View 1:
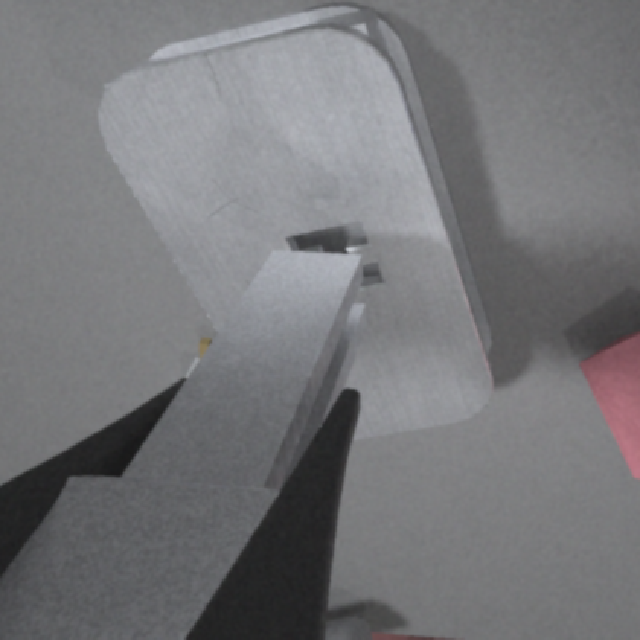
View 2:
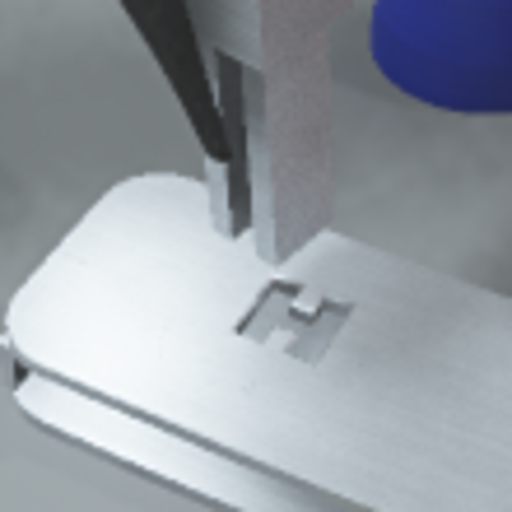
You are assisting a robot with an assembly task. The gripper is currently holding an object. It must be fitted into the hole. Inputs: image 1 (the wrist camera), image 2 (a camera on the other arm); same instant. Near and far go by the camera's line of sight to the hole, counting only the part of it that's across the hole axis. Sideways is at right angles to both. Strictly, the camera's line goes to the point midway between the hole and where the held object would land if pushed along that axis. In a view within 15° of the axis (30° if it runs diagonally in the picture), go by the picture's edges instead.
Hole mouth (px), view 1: (335, 262)
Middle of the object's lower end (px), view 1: (321, 288)
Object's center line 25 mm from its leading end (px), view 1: (270, 393)
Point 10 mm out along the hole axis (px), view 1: (325, 293)
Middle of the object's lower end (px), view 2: (273, 225)
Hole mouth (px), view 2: (293, 318)
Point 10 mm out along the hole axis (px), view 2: (296, 279)
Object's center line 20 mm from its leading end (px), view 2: (267, 142)
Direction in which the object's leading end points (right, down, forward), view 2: [0.08, 0.77, 0.64]
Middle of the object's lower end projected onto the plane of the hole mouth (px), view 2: (269, 293)
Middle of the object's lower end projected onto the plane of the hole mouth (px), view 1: (339, 233)
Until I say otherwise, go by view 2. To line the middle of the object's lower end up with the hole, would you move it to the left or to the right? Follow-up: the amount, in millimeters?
4.9 mm right
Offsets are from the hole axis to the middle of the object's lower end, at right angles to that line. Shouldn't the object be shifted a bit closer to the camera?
Yes
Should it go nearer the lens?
Yes
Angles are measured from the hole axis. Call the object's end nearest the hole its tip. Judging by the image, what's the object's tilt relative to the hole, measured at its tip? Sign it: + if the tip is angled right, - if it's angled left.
5°
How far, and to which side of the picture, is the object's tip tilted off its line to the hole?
5° to the right
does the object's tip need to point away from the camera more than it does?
no
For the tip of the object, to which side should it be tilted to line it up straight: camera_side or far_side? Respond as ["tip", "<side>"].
["tip", "camera_side"]
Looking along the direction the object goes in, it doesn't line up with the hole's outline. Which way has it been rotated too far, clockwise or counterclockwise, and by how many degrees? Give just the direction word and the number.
clockwise 15
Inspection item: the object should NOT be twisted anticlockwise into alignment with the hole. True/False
False
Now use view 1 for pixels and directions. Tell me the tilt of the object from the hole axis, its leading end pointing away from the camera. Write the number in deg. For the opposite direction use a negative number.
1
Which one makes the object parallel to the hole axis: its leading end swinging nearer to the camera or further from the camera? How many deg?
1 deg nearer
